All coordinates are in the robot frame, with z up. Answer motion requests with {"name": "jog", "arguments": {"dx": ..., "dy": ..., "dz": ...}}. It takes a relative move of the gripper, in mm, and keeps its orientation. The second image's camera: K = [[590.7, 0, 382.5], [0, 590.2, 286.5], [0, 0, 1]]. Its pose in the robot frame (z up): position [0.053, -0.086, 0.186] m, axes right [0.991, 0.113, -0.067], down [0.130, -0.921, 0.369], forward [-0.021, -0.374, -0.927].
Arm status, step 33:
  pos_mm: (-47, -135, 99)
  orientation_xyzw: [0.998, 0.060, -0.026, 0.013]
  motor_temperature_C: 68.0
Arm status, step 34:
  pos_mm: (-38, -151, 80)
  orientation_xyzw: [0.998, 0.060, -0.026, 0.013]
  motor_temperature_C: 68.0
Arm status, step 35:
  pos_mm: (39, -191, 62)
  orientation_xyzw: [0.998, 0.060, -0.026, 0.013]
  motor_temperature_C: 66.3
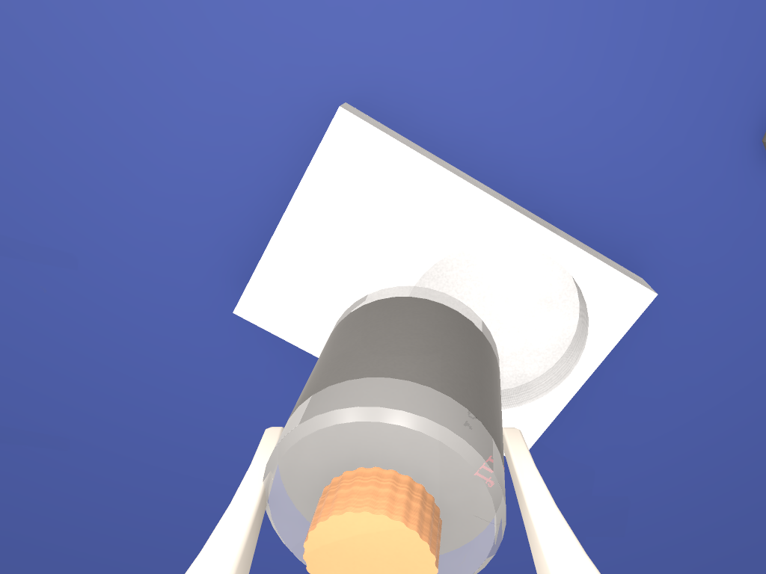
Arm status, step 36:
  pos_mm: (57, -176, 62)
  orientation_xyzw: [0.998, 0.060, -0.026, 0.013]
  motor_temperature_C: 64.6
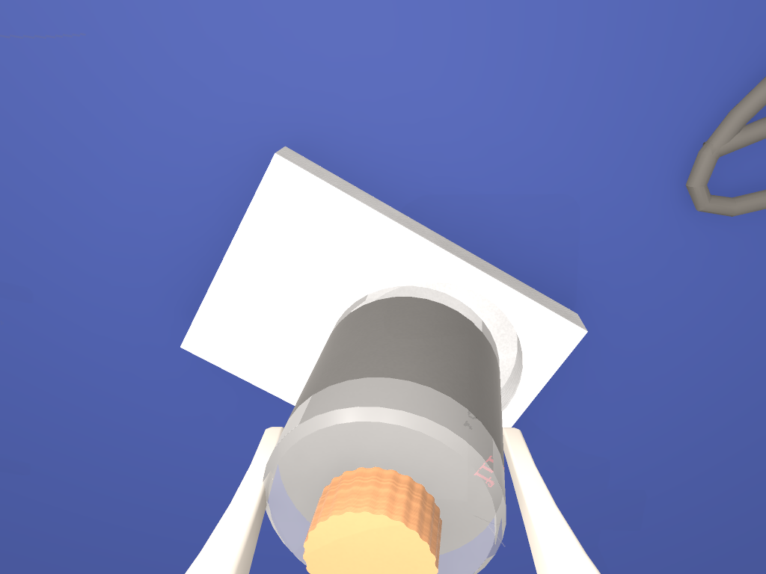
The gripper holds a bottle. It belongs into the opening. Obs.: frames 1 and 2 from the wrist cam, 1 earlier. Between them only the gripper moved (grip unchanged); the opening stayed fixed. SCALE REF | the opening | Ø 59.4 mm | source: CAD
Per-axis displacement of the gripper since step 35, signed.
(18, 15, 0)
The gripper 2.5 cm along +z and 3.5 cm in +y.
{"name": "jog", "arguments": {"dx": 0, "dy": 35, "dz": 25}}
